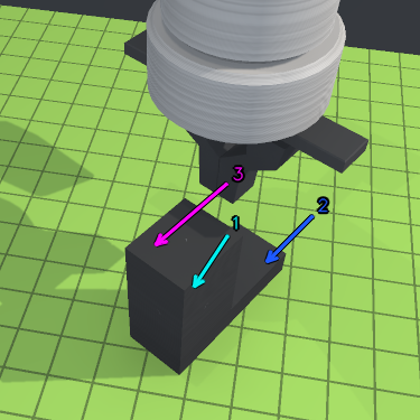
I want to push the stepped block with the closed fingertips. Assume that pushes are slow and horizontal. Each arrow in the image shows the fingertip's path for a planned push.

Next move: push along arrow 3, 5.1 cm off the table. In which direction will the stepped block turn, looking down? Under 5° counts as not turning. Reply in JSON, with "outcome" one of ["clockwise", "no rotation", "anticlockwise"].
{"outcome": "anticlockwise"}
